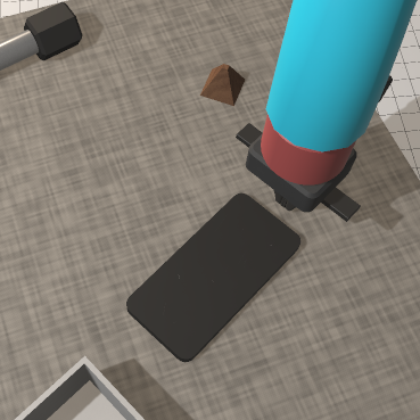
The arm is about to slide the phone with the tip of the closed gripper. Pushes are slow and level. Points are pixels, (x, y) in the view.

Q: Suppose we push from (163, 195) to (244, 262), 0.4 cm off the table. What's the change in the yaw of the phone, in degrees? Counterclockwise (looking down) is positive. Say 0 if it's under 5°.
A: -33
